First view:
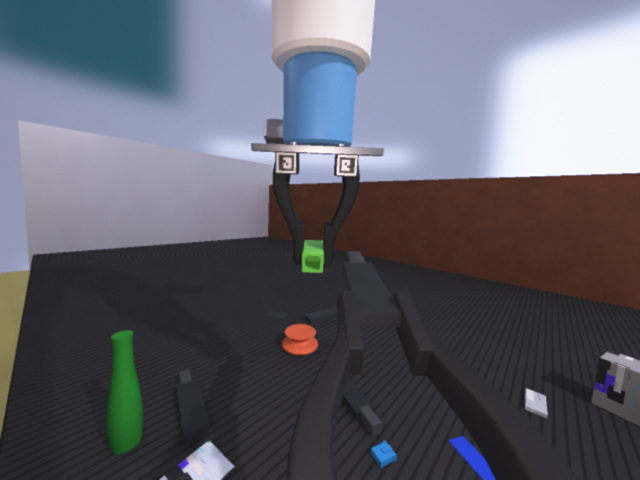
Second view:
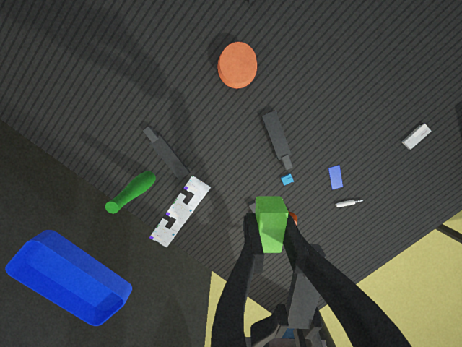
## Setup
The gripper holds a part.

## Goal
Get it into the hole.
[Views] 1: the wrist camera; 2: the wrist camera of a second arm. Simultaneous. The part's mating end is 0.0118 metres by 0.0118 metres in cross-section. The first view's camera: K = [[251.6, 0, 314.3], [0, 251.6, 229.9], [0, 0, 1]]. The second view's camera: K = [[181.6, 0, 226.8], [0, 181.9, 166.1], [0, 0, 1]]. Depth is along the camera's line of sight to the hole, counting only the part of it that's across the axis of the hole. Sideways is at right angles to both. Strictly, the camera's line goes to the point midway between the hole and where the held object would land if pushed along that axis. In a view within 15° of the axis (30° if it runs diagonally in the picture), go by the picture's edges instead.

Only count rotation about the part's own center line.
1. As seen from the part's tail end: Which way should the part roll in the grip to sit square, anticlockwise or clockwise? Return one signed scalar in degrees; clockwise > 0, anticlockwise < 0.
0
